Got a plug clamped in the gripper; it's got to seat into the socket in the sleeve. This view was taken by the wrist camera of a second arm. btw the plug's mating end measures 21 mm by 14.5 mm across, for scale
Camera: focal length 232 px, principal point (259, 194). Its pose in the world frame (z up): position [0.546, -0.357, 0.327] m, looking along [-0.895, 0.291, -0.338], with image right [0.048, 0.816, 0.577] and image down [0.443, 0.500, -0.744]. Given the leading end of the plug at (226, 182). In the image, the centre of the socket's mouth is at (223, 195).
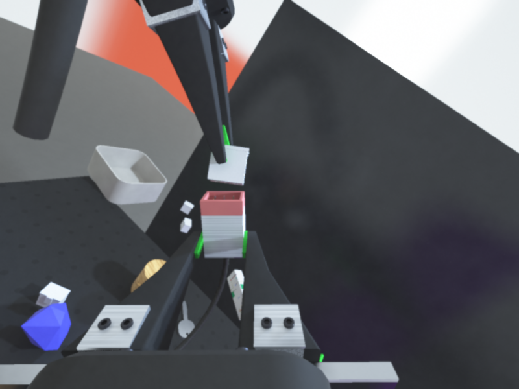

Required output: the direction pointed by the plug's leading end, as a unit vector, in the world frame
[0.46, 0.38, -0.80]

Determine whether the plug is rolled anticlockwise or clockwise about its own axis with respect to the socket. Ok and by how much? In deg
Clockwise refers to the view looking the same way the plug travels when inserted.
anticlockwise, 2 degrees

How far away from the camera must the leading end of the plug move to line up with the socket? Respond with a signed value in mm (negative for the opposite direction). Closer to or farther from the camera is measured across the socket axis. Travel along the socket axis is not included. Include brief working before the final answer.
Leading end at (226, 182), socket at (223, 195)
Gap along the axis ≈ 8.8 mm
Pushed straight in, it lands at (226, 196)
Its miss has a component of 0.5 px nearer to the camera
Scale that way ≈ 0.5 px/mm
Offset = 0.5 / 0.5 = 1.0 mm
Final answer: +1.0

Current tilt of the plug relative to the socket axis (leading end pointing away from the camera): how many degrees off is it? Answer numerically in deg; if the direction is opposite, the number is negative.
-19

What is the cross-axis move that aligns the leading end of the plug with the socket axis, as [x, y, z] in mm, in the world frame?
[-0.8, -1.7, -1.4]

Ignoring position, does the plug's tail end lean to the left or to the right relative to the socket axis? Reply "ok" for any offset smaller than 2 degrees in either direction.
right

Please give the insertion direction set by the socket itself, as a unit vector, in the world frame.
[0.14, 0.56, -0.81]

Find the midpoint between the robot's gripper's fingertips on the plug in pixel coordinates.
(226, 161)

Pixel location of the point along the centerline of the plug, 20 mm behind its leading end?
(230, 150)

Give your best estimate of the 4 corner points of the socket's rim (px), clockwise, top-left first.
(208, 192), (241, 192), (239, 199), (203, 199)

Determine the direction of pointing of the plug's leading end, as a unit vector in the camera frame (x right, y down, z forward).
[-0.13, 0.99, -0.04]
